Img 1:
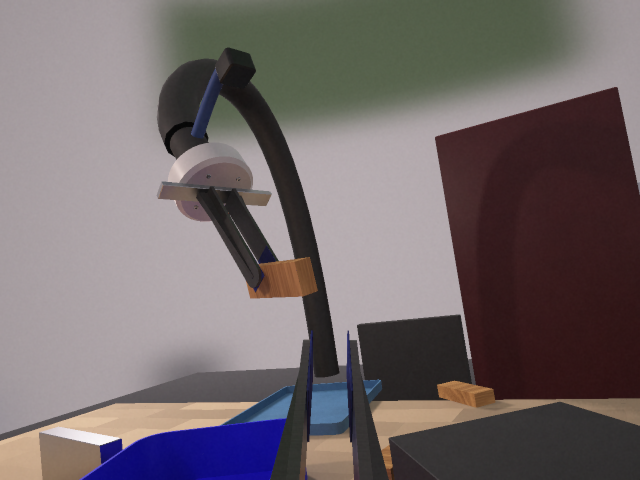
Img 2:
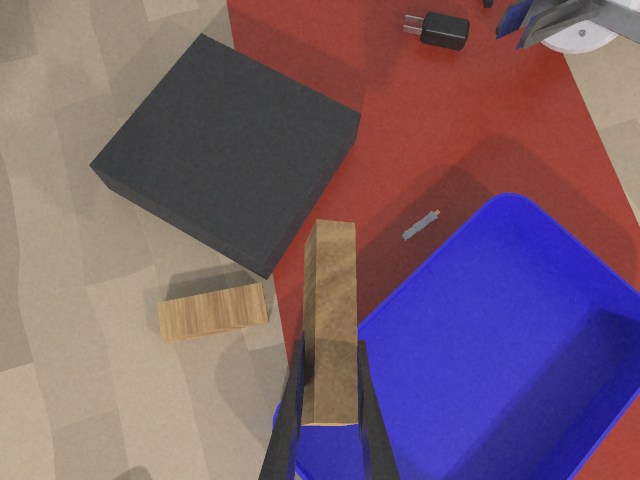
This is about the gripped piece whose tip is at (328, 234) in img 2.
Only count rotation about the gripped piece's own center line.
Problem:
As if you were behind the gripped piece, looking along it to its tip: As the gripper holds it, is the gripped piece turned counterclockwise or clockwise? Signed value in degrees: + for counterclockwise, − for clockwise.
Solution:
-13
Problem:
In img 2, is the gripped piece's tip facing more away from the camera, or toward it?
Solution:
Away
